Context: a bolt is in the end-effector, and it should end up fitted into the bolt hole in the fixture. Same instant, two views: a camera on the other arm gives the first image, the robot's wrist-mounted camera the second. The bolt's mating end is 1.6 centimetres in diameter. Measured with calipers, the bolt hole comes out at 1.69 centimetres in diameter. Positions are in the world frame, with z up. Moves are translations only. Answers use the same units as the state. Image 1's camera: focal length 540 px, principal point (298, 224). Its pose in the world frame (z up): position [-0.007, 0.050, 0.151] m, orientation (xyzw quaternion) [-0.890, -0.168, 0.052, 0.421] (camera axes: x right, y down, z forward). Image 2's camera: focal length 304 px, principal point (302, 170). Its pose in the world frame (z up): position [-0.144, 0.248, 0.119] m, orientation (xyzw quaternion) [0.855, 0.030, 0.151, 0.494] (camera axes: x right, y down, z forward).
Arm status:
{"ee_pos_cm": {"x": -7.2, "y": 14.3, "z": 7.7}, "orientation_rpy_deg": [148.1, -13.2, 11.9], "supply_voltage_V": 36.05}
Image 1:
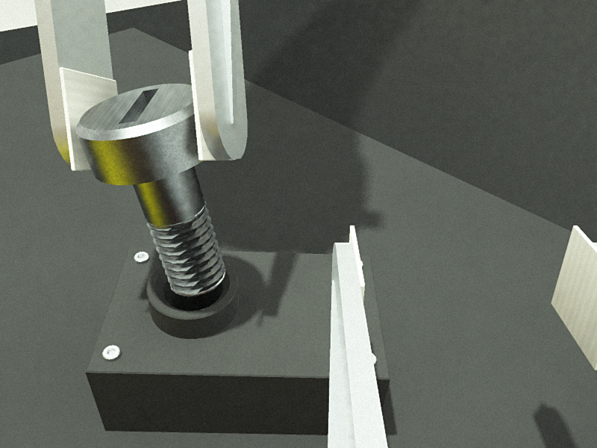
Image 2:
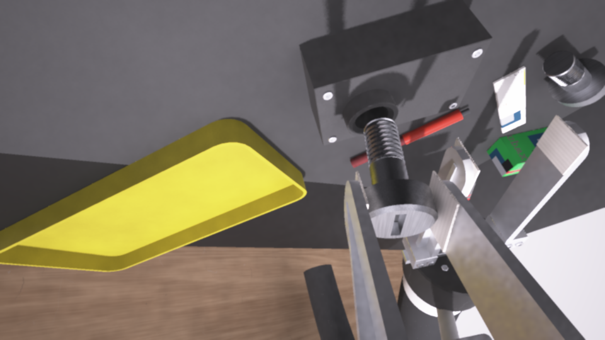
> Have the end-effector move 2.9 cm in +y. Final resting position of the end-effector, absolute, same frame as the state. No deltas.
{"x": -7.2, "y": 17.2, "z": 7.7}
